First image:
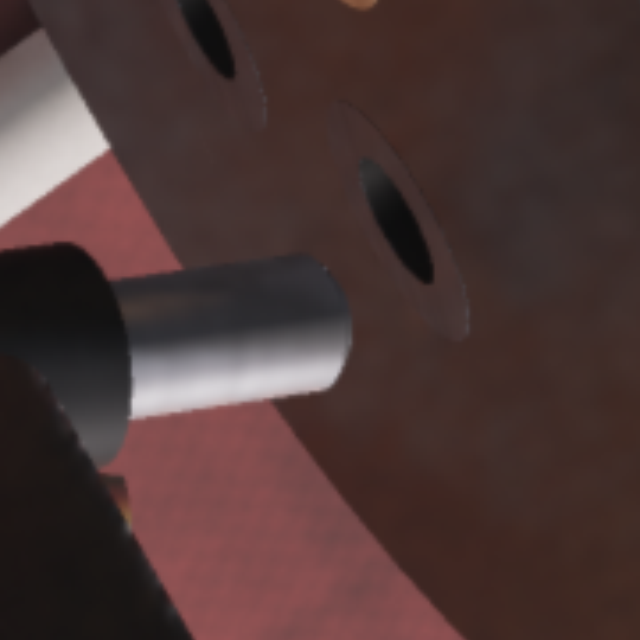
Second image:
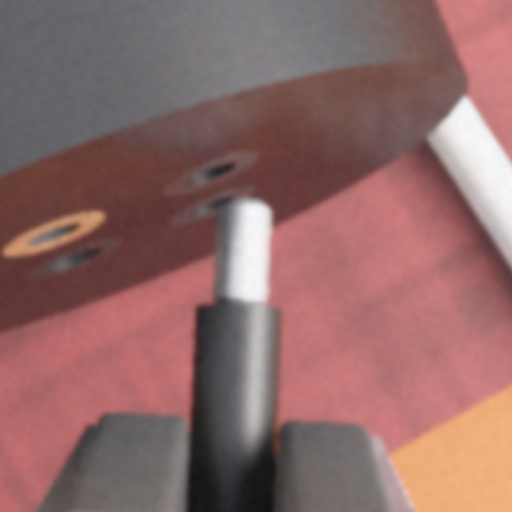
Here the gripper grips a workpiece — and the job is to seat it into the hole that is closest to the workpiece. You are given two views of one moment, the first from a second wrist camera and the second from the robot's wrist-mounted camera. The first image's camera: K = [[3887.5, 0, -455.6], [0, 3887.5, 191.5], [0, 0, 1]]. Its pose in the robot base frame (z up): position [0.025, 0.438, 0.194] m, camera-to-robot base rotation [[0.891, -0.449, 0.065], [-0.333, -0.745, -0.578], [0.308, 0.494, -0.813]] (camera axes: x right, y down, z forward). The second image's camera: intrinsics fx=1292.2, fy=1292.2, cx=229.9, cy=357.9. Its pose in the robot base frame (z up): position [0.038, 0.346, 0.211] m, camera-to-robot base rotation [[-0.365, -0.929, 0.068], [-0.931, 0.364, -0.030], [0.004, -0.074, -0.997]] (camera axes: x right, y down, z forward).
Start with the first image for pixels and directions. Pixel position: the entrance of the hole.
(397, 220)
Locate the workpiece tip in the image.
(326, 319)
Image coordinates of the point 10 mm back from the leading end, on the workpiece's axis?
(101, 352)
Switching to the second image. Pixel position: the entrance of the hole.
(210, 174)
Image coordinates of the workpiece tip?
(243, 202)
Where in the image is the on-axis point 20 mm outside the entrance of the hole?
(281, 353)
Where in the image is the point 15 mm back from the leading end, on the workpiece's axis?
(237, 348)
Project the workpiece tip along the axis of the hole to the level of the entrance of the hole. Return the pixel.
(228, 164)
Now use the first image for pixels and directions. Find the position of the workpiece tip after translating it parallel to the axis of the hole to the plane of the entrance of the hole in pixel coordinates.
(420, 271)
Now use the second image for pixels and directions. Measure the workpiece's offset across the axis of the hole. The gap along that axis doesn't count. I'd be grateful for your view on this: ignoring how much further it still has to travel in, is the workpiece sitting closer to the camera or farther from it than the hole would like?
closer
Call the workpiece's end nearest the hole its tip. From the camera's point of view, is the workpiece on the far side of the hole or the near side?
The near side
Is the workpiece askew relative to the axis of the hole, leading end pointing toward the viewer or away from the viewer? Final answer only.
Away
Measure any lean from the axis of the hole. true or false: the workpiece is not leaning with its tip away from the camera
false
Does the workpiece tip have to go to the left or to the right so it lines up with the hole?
Left
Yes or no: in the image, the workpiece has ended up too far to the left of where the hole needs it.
No
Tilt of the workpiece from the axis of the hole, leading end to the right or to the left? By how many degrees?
24 degrees right
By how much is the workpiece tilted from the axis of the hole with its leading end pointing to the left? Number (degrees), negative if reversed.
-24
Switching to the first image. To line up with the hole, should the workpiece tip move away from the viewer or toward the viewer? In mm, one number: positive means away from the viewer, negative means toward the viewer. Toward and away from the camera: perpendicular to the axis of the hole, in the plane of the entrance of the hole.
-0.6
